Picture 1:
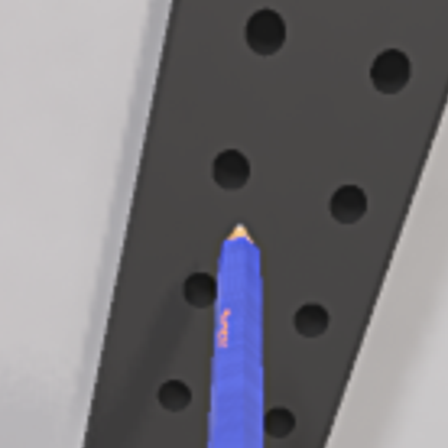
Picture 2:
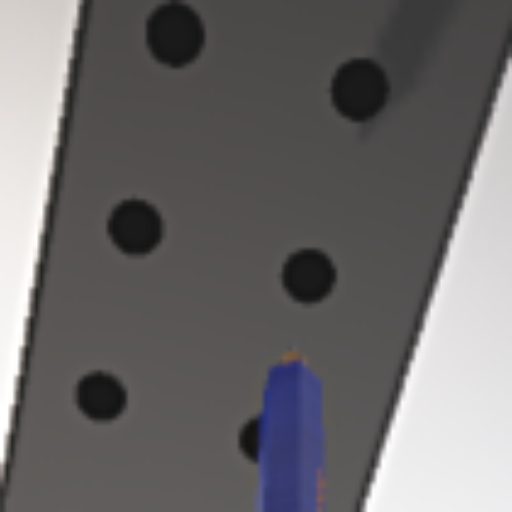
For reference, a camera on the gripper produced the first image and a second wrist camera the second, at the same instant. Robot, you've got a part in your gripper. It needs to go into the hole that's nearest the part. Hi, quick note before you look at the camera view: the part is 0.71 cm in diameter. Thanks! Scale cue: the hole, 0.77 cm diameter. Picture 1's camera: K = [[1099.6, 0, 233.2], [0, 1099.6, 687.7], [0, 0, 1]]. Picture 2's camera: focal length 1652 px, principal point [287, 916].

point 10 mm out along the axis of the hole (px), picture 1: [230, 183]
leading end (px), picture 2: [292, 349]
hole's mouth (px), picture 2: [308, 276]
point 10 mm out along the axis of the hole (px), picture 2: [308, 300]
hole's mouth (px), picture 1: [231, 170]
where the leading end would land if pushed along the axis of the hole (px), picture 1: [240, 178]
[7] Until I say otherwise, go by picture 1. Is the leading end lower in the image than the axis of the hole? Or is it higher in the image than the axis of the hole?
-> lower
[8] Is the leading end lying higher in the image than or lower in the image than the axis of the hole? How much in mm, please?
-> lower, 1.5 mm
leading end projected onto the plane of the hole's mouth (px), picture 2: [294, 265]
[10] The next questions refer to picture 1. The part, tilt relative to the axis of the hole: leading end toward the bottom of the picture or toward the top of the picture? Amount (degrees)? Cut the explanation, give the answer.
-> up, 3°
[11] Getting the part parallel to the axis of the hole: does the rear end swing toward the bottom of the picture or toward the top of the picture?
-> up
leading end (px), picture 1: [240, 226]
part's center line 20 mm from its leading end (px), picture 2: [291, 404]
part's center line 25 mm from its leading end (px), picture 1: [238, 280]
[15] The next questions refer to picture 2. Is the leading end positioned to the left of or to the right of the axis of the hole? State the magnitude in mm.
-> left, 2.0 mm
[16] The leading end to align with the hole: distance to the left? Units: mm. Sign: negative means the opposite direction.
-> -2.0
